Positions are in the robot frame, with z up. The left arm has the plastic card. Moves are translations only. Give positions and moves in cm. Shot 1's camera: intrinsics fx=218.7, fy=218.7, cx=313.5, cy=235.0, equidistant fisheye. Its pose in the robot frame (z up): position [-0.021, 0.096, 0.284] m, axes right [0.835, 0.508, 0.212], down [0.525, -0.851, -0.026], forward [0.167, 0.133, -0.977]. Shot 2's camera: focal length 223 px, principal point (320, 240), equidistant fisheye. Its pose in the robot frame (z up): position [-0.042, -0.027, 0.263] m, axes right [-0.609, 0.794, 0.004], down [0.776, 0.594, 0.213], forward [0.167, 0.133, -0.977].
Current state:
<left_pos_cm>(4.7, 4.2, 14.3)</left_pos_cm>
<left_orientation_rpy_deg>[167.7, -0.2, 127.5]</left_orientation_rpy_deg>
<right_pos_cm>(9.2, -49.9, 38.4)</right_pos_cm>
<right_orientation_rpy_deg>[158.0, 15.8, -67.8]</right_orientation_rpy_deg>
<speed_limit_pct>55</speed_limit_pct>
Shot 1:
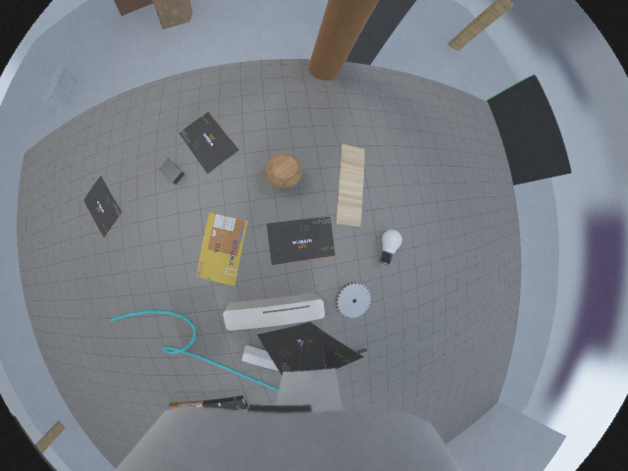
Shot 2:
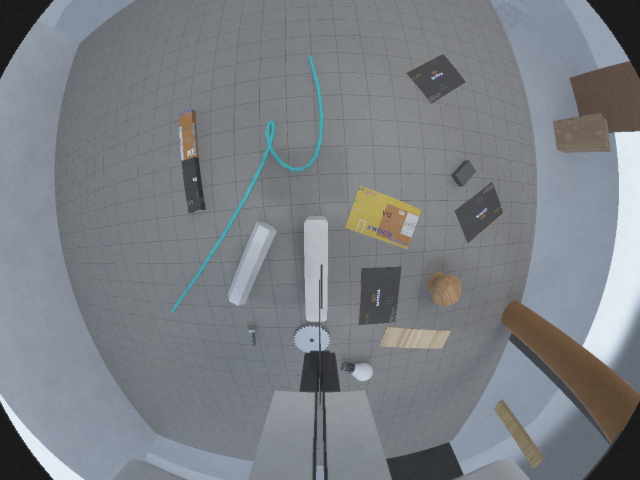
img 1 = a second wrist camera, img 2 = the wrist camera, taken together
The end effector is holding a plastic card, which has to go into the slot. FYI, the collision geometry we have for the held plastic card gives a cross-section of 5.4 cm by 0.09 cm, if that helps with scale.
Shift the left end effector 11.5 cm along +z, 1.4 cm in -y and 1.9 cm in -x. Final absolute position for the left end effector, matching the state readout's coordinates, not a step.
(2.8, 2.8, 25.8)
